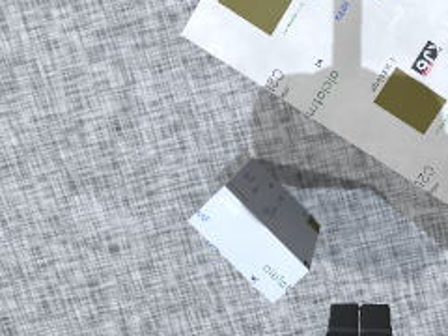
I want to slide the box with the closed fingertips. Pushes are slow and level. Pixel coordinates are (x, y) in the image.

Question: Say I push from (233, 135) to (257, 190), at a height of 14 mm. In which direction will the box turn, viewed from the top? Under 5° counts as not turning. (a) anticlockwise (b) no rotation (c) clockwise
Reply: b

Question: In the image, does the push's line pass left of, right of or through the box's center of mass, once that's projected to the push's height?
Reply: Through it

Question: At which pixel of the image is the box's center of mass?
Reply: (261, 223)

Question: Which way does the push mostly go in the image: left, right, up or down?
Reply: down
